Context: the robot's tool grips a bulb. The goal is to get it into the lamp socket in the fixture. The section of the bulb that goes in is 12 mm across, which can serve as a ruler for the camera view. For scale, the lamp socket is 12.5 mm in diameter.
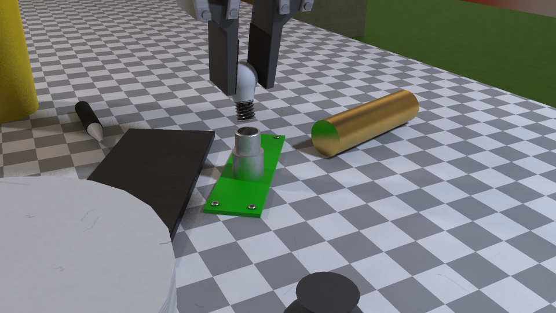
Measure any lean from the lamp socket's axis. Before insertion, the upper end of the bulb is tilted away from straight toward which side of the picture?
Left
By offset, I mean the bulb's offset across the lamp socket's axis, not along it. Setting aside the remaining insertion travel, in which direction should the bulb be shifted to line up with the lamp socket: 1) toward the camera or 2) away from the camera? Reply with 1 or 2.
1
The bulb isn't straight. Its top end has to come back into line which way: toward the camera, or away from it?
toward
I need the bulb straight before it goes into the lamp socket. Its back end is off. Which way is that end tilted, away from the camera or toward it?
Away from the camera.
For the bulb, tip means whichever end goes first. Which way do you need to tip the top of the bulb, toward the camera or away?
toward
